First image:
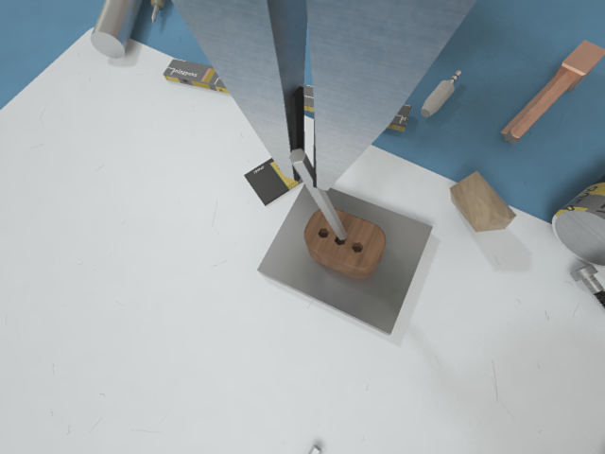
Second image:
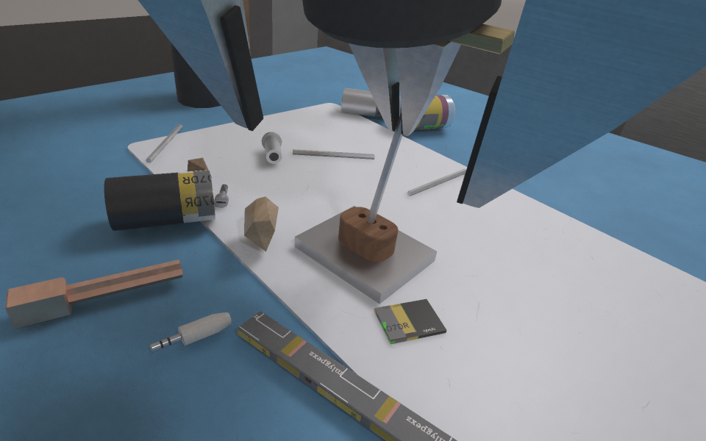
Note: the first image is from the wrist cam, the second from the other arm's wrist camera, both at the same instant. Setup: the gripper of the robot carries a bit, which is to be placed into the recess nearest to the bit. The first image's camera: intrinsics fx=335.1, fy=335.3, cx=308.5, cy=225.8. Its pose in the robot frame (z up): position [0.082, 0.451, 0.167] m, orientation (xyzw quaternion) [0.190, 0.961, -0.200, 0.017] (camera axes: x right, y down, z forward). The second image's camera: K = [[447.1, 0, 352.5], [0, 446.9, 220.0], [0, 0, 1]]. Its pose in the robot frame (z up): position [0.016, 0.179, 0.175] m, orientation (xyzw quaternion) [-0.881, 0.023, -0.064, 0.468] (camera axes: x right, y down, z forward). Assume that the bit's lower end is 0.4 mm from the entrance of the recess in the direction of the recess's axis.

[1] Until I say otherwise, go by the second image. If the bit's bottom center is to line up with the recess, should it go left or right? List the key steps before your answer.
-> Bottom at (370, 221), recess at (372, 221)
Gap along the axis ≈ 0.4 mm
Pushed straight in, it lands at (370, 222)
Its miss has a component of 2.0 px left
Scale that way ≈ 1.64 px/mm
Offset = 2.0 / 1.64 = 1.2 mm
Answer: right

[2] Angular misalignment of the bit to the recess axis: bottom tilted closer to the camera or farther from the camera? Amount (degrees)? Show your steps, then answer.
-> Bottom at (370, 221)
50 mm back along its center line: (394, 146)
If it were straight, that would be at (380, 145)
The difference has a component of 1.9 px farther from the camera
At about 0.75 px/mm, that's 1.9 / 0.75 = 2.5 mm
Its back end leans asin(2.5 / 50) = 3° that way, so its bottom points closer to the camera
Answer: 3 degrees closer

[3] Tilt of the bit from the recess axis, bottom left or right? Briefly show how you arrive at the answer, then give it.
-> Bottom at (370, 221)
50 mm back along its center line: (394, 146)
If it were straight, that would be at (380, 145)
The difference has a component of 13.7 px right
At about 1.83 px/mm, that's 13.7 / 1.83 = 7.5 mm
Its back end leans asin(7.5 / 50) = 9° that way, so its bottom points left
Answer: left

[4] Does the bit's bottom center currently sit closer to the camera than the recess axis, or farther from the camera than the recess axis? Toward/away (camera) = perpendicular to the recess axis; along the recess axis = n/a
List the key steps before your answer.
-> The second image: bottom at (370, 221), recess at (372, 221)
The first image: bottom at (342, 235), recess at (340, 239)
Let g be the gap along the axis, d the offset away from the second image's camera, and s the offset to the right in the second image
s ≈ -1.2 mm
In the second image it looks -0.5 mm out along the axis: 0.84 g + 0.55 d = -0.5
In the first image it looks 1.8 mm out along the axis: 0.34 g - 0.93 d - 0.12 s = 1.8
Solving: g = 0.5 mm, d = -1.6 mm
Answer: closer
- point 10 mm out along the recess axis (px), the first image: (339, 231)
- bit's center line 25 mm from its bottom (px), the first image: (332, 217)
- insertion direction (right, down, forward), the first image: [0.11, 0.38, 0.92]
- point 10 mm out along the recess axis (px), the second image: (374, 207)
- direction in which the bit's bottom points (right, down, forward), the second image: [-0.25, 0.82, 0.51]
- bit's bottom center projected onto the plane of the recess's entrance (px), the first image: (342, 236)

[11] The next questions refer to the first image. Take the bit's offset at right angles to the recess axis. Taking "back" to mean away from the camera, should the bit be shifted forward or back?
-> forward

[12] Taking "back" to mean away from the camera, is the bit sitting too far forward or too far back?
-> too far back

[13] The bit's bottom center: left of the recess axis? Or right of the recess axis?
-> right

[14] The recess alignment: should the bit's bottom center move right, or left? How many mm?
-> 1.0 mm left

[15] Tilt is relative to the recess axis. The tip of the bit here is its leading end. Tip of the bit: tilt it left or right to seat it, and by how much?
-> Left by 8°

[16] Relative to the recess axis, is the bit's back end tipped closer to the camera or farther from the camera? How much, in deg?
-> 4 degrees closer

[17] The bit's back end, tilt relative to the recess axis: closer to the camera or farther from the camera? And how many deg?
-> 4 degrees closer
